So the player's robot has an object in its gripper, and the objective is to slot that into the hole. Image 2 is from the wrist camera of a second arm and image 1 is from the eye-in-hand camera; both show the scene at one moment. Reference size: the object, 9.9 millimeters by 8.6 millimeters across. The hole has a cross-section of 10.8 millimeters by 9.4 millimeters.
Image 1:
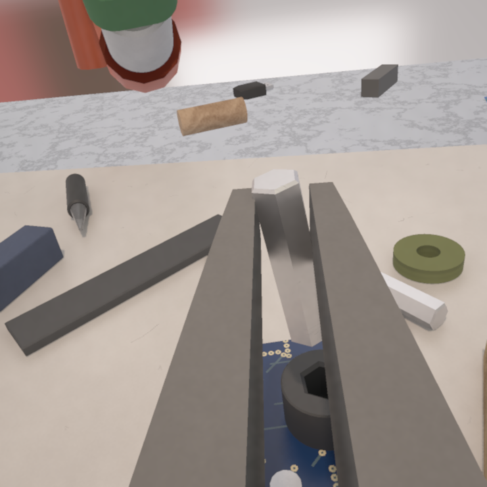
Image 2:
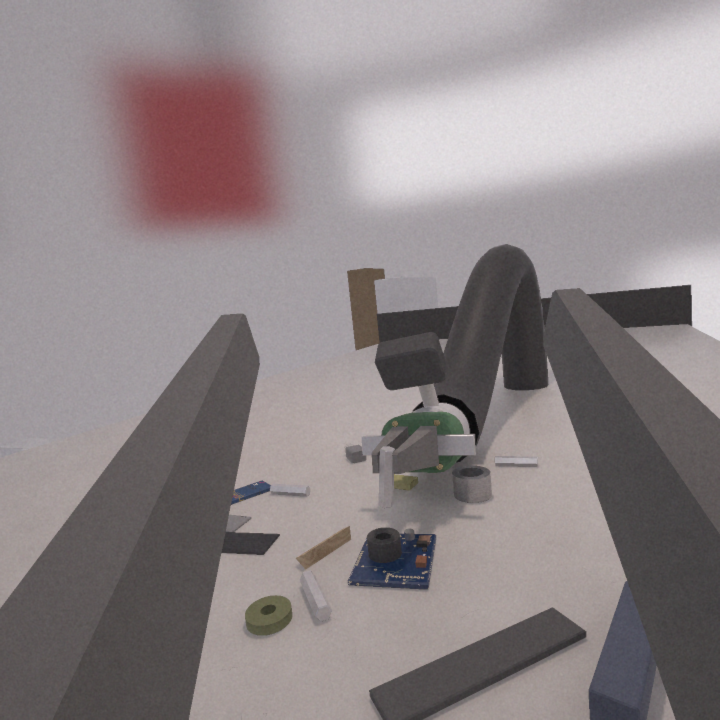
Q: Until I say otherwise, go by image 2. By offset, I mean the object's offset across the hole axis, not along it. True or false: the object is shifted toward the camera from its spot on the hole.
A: False
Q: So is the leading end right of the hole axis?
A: Yes
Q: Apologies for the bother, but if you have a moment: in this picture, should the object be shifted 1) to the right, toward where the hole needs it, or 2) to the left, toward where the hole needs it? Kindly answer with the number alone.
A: 2
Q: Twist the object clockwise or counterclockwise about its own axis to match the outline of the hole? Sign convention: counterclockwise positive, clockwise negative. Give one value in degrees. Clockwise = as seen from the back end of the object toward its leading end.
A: 6.8
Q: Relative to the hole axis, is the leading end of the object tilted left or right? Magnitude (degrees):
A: Left, 7.1°
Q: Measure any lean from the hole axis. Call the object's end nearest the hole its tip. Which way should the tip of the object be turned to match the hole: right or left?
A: Right
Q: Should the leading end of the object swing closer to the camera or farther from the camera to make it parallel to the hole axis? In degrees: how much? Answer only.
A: Closer, 1.4°
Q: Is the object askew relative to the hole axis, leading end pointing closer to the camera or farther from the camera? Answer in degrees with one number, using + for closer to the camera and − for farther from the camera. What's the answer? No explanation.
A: -1.4
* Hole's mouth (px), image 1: [324, 379]
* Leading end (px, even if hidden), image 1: [310, 332]
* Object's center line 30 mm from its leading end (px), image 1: [283, 219]
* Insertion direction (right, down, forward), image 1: [0.12, 0.84, 0.52]
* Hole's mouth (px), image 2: [383, 535]
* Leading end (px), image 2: [385, 505]
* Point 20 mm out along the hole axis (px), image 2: [380, 506]
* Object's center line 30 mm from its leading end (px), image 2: [387, 461]
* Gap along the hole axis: 19.1 mm
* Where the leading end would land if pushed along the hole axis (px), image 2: [388, 533]
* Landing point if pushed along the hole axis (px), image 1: [314, 390]
